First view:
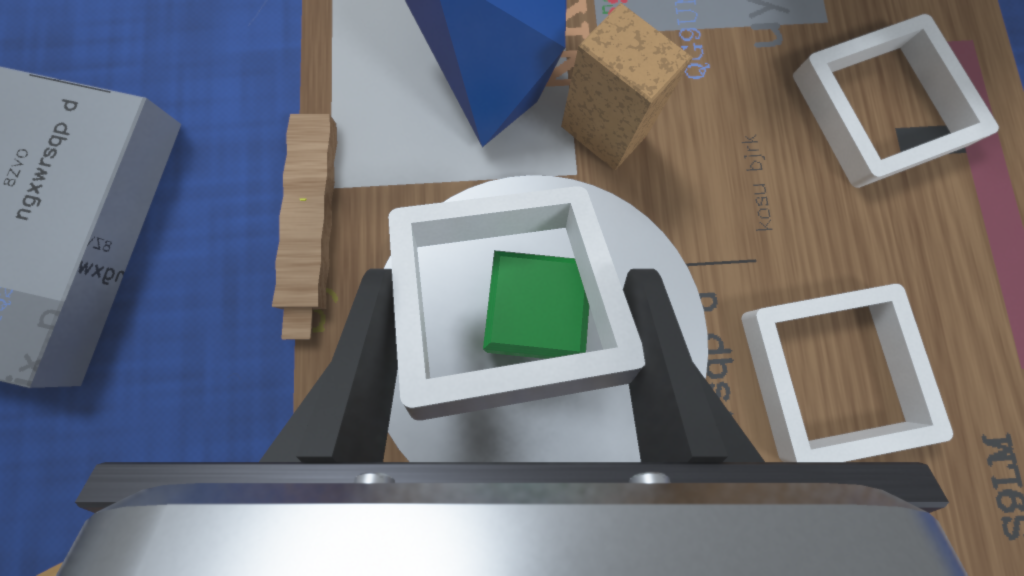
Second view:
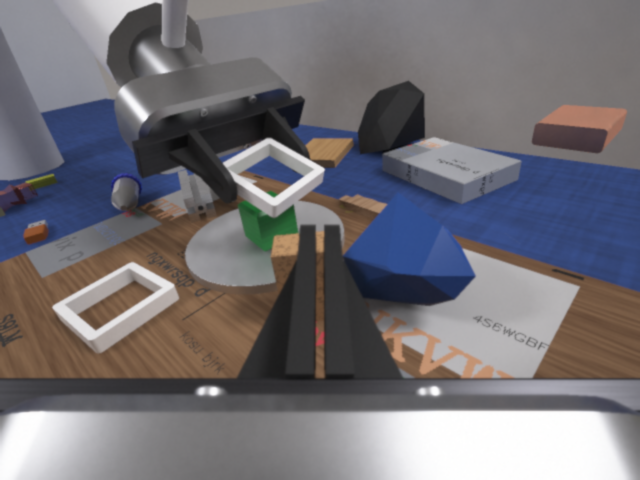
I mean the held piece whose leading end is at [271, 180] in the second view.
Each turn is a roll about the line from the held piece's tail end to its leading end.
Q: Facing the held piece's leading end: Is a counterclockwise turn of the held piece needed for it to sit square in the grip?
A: Yes
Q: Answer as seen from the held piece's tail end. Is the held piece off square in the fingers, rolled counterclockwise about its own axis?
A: Yes
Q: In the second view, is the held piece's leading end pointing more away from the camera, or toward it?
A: Away
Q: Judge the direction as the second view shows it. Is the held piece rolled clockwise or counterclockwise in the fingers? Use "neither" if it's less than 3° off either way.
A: Counterclockwise
